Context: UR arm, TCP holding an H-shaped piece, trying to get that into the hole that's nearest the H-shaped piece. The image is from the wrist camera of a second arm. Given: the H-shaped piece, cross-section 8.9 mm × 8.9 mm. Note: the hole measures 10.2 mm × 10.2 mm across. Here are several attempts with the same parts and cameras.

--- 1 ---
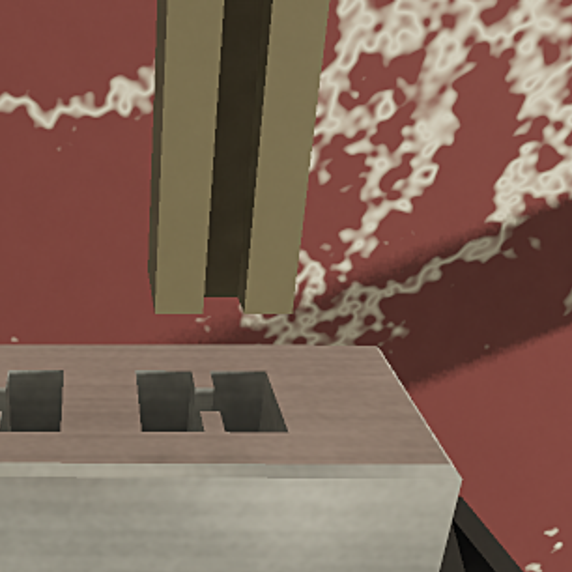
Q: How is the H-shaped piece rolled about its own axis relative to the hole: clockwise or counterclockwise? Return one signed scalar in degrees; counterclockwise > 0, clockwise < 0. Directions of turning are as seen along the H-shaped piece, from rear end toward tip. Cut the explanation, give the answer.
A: 0.0

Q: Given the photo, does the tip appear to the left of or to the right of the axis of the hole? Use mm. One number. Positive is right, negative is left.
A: 0.0
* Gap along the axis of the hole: 8.3 mm

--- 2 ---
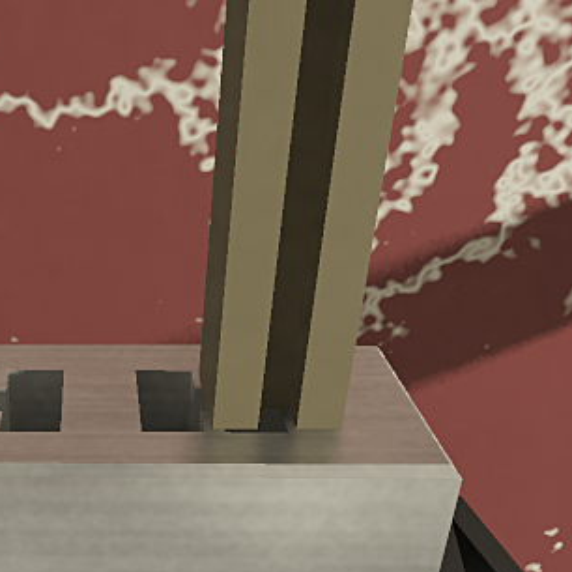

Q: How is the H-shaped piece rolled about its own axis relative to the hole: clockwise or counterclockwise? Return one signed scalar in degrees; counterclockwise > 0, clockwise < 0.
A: 0.7

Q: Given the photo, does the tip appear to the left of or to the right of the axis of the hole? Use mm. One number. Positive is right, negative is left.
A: 4.3
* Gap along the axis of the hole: 0.2 mm

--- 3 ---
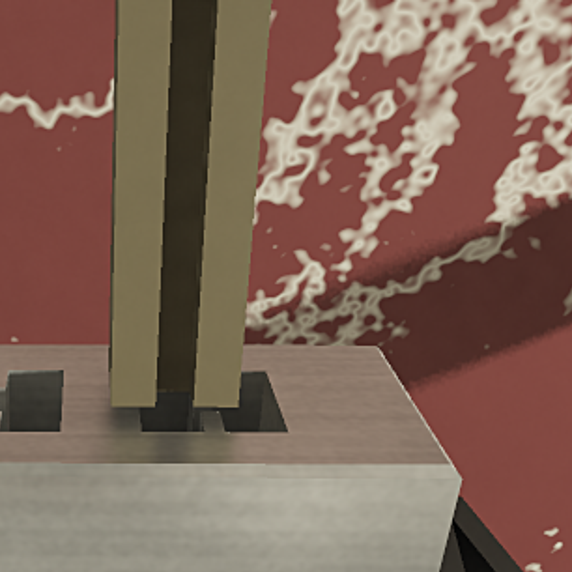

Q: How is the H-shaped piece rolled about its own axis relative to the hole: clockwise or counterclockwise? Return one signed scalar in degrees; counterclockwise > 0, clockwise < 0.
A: 0.0

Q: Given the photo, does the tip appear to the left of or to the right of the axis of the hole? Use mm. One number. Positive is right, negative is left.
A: -2.8
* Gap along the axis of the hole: 0.6 mm
